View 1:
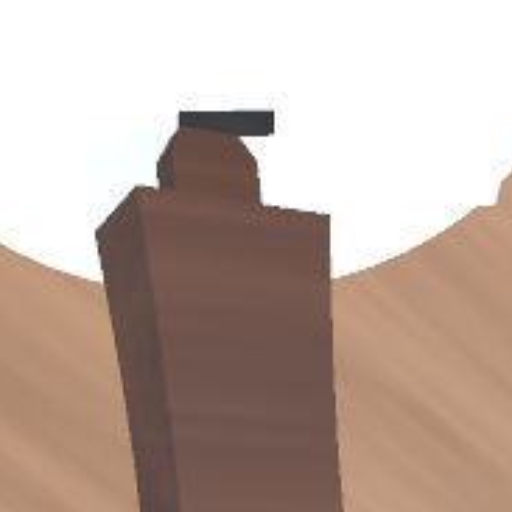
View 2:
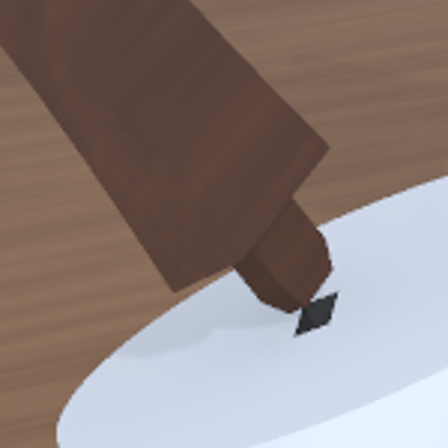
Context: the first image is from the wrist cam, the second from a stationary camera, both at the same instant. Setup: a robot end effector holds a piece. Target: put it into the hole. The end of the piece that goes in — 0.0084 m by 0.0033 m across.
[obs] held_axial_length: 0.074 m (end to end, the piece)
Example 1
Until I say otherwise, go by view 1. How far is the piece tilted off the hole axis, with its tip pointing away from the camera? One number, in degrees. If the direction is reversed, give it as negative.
-12

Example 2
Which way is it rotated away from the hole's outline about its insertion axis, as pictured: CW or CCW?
CW

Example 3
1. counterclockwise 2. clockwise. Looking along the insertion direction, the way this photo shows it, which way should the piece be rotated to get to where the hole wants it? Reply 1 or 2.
1

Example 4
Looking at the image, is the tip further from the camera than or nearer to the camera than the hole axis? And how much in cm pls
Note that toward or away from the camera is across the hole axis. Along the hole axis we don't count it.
0.00 cm

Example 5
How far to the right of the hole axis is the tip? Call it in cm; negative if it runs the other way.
-0.20

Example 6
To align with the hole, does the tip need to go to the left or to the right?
Right

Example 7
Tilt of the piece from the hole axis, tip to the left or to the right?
Left

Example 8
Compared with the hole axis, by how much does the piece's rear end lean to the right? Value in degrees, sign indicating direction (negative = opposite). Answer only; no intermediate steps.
2

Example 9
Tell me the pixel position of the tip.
[204, 137]

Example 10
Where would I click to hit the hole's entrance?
[226, 123]

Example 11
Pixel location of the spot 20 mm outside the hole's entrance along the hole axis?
[237, 302]

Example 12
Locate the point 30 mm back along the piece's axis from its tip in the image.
[236, 453]

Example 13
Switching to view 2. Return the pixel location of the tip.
[311, 292]

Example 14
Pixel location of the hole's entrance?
[316, 313]

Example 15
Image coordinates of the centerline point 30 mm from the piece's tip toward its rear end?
[107, 39]

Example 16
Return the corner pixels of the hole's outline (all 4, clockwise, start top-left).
[303, 304], [338, 290], [329, 323], [293, 337]

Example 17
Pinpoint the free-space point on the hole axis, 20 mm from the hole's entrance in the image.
[221, 120]

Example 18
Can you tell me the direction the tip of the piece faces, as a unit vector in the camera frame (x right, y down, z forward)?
[0.64, 0.76, 0.13]

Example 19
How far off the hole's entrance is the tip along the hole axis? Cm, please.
0.15 cm

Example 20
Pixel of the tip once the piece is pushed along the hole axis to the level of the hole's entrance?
[318, 306]

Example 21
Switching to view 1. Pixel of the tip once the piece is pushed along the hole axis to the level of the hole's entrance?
[203, 124]
